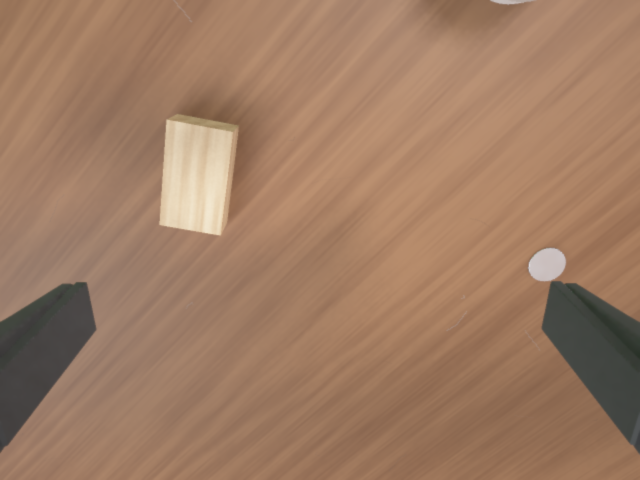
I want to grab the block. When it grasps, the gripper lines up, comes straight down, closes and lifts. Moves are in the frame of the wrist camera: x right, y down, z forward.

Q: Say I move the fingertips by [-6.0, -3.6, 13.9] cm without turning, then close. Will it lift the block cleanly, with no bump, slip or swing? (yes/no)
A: yes

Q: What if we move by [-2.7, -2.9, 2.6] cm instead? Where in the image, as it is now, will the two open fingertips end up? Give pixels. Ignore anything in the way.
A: [41, 188] and [405, 187]

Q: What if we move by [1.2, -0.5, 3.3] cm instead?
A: [188, 273] and [535, 273]

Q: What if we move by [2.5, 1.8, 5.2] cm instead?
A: [242, 337] and [547, 336]
